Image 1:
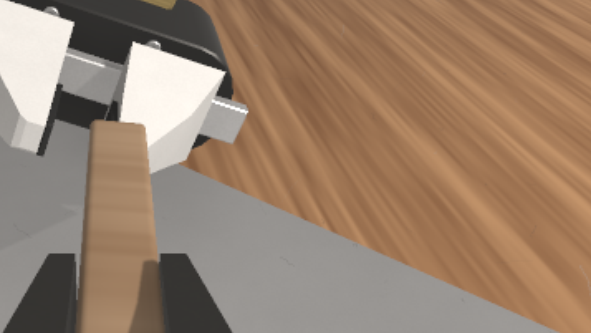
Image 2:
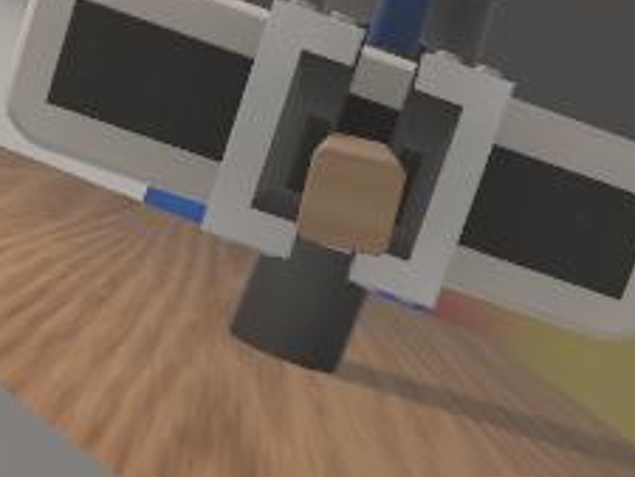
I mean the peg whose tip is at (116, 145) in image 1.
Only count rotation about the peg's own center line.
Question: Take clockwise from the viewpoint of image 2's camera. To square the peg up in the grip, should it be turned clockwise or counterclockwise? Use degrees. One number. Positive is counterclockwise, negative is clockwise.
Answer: -5
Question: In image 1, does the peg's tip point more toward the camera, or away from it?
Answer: away
